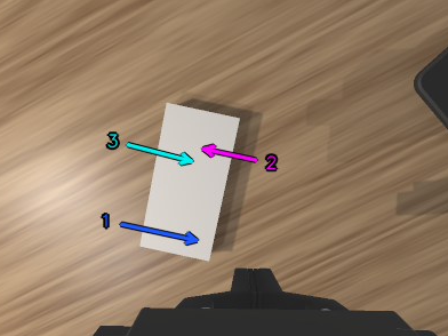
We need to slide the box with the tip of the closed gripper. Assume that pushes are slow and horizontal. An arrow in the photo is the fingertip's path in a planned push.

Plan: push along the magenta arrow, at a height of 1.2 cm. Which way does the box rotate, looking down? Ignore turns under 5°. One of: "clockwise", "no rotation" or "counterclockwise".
counterclockwise
